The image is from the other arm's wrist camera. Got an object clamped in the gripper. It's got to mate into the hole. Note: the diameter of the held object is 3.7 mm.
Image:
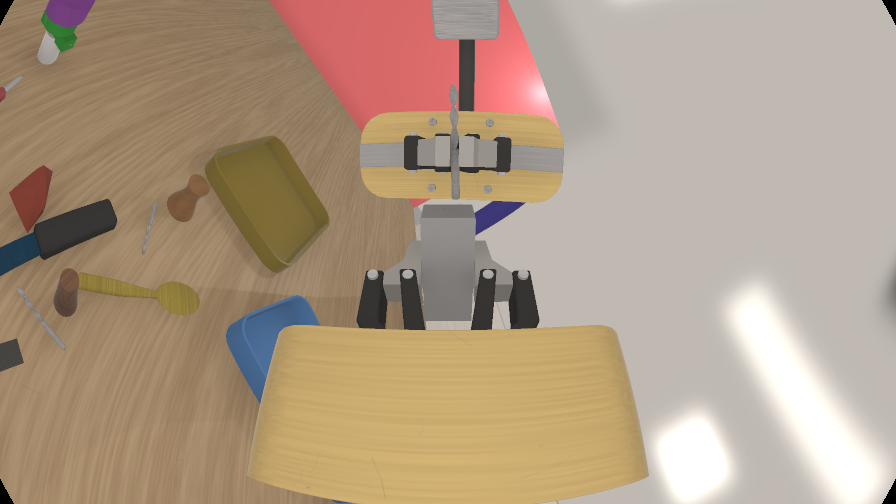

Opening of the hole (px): (439, 209)
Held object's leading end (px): (455, 198)
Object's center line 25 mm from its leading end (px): (454, 144)
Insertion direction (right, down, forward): [0.00, 0.90, 0.44]
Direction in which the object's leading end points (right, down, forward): [0.03, 0.87, 0.49]
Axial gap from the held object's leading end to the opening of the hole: 4 mm
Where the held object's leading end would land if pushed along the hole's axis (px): (455, 206)
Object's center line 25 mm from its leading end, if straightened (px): (456, 143)

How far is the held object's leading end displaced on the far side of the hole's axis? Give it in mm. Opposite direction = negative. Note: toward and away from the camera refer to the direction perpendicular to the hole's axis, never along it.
4

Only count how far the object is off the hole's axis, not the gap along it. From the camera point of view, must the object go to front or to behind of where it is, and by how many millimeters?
To front, 4 mm

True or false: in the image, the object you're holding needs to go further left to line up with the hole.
True

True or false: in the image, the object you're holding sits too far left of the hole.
False

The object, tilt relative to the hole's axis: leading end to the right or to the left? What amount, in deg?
2° right

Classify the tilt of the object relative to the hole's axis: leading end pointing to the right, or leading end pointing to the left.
Right
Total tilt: 3°
